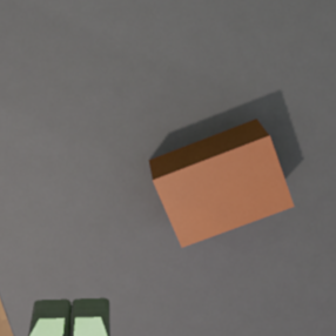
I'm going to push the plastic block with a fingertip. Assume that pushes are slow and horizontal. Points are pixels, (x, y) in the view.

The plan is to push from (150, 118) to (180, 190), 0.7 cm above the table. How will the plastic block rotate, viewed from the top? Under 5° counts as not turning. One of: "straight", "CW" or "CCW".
CCW
